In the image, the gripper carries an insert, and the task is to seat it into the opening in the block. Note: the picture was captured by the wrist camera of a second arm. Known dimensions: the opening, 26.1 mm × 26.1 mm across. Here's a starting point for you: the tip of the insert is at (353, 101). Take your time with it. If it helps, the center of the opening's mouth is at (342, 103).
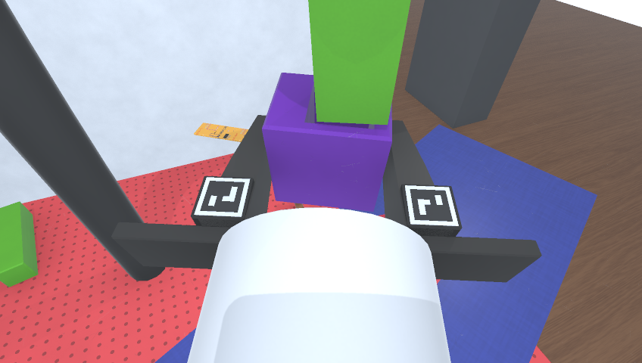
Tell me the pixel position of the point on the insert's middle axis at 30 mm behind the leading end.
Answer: (357, 27)
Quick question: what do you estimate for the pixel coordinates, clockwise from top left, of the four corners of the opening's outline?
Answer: (314, 80), (375, 85), (374, 129), (304, 122)
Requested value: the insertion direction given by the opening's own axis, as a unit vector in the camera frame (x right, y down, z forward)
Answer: [-0.01, 0.61, 0.79]
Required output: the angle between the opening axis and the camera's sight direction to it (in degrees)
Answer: 51 degrees
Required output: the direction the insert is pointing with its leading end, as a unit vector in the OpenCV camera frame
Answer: [0.03, 0.57, 0.82]
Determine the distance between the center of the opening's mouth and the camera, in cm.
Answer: 12.9 cm
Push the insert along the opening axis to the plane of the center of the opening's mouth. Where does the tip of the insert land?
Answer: (352, 105)
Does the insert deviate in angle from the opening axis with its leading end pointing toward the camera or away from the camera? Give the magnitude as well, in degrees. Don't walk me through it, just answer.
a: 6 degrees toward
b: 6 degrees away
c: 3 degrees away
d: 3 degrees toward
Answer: c
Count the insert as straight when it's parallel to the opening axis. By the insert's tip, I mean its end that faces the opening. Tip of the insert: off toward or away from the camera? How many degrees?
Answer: Away, 3°
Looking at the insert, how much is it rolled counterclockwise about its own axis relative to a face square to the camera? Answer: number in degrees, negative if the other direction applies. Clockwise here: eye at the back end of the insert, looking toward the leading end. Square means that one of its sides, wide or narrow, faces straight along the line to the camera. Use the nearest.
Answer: 0
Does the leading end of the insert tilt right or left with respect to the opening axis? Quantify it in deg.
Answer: right, 2 degrees
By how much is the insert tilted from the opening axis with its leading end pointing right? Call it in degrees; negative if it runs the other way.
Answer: 2
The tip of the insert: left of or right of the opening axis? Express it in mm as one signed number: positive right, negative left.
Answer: 4.3
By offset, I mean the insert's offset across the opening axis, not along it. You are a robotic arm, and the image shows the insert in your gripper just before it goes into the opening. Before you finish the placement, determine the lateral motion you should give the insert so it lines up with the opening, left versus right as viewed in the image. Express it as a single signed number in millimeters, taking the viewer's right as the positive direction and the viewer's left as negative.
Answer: -4.3 mm
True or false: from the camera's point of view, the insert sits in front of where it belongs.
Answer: True
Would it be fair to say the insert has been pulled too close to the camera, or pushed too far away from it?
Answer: pulled
